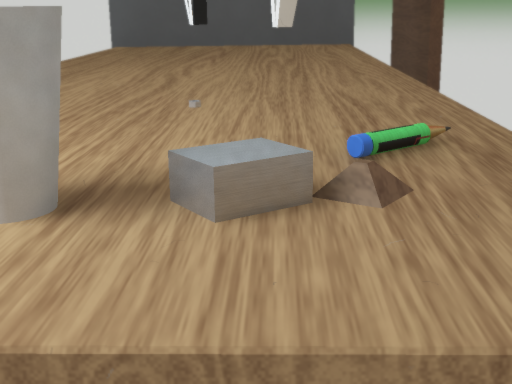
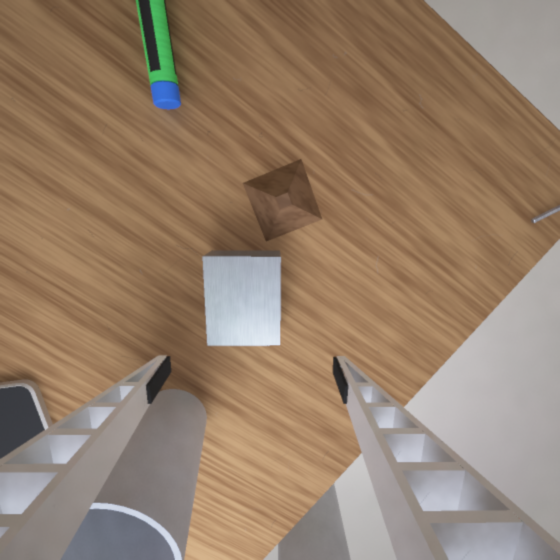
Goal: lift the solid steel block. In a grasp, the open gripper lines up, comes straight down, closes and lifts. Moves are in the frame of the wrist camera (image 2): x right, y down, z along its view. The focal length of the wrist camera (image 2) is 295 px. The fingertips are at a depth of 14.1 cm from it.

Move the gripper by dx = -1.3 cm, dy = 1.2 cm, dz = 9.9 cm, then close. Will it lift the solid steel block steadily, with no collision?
No
